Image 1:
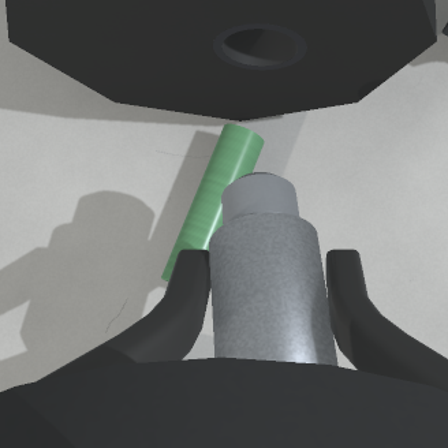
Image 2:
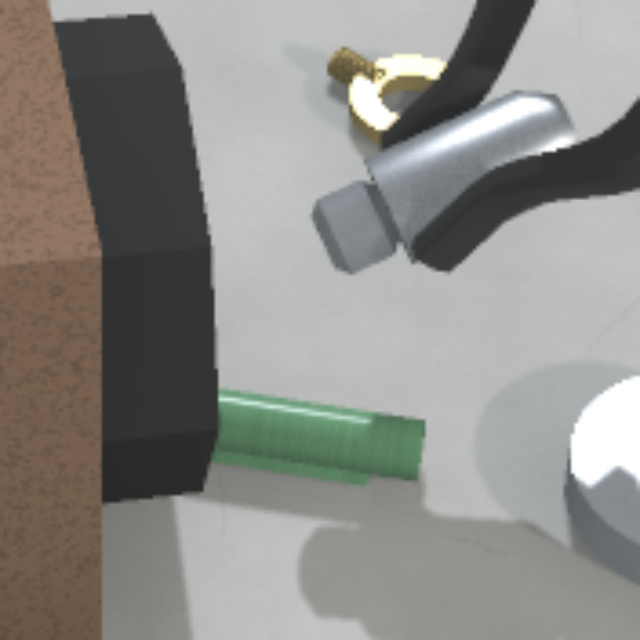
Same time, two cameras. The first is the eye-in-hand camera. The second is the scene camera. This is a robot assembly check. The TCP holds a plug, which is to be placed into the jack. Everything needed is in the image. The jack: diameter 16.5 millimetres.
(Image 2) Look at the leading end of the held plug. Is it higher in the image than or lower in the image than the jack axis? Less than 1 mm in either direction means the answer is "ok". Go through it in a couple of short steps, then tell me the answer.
Leading end at (322, 242), jack at (170, 236)
Gap along the axis ≈ 29.8 mm
Pushed straight in, it lands at (170, 257)
Its miss has a component of 21.6 px toward the bottom of the picture
Scale that way ≈ 5.2 px/mm
Offset = 21.6 / 5.2 = 4.2 mm
Answer: lower

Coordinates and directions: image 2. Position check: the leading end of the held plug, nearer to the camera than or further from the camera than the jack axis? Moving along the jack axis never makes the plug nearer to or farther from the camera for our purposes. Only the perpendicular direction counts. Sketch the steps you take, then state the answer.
Image 2: leading end at (322, 242), jack at (170, 236)
Image 1: leading end at (257, 187), jack at (260, 48)
Let g be the gap along the axis, d the offset away from image 2's camera, and s the offset downward in image 2
s ≈ 4.1 mm
In image 2 it looks 29.1 mm out along the axis: 0.99 g - 0.13 d = 29.1
In image 1 it looks -0.2 mm across the axis (right is positive): 0.75 d - 0.66 s = -0.2
Solving: g = 29.8 mm, d = 3.3 mm
Answer: further

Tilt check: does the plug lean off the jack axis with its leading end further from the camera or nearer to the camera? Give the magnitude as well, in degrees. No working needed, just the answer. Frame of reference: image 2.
further, 10 deg

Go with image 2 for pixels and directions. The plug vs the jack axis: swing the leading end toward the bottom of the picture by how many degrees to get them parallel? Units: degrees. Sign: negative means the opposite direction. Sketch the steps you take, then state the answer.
Leading end at (322, 242)
50 mm back along its center line: (557, 134)
If it were straight, that would be at (571, 217)
The difference has a component of 83.3 px toward the top of the picture
At about 5.1 px/mm, that's 83.3 / 5.1 = 16.3 mm
Its rear end leans asin(16.3 / 50) = 19° that way, so its leading end points toward the bottom of the picture
Answer: -19
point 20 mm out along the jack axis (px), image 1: (259, 136)
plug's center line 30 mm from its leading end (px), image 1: (271, 313)
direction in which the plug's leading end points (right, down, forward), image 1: [-0.11, -0.86, 0.50]
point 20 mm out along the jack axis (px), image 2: (273, 225)
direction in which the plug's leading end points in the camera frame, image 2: [-0.91, 0.42, 0.00]
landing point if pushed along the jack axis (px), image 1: (259, 59)
